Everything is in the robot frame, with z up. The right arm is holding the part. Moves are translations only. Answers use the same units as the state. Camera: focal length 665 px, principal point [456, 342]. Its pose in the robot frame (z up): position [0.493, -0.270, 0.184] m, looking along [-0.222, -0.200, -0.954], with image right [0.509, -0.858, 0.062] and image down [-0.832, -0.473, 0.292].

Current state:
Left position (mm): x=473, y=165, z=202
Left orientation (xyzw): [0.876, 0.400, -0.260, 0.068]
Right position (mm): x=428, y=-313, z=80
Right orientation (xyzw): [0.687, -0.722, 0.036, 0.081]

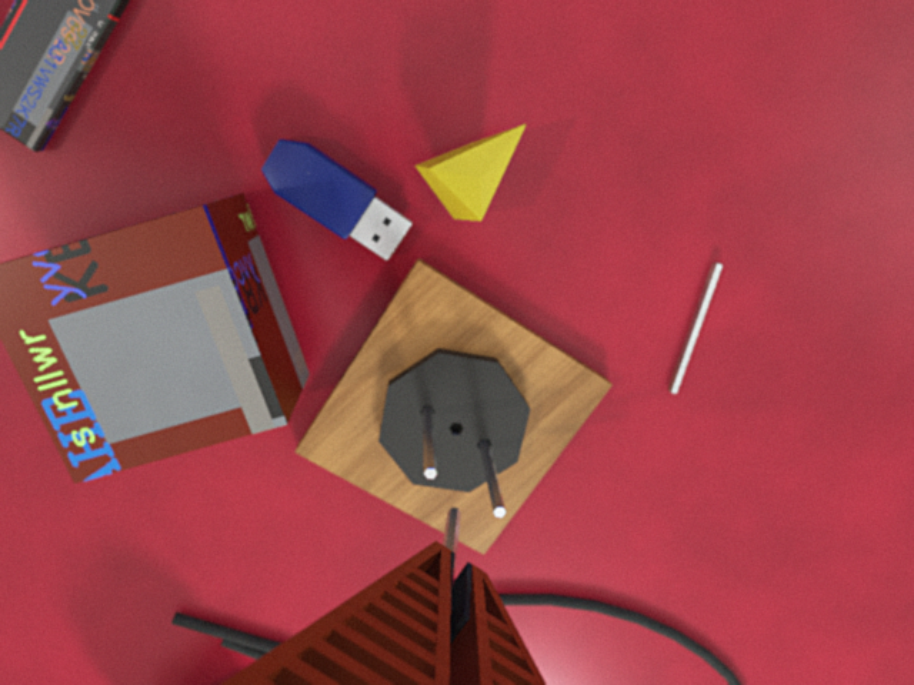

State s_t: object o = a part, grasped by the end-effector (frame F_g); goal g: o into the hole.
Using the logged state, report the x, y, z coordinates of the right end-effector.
x=428, y=-313, z=80

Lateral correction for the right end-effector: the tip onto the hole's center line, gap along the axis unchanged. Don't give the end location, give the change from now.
x=4, y=-1, z=0
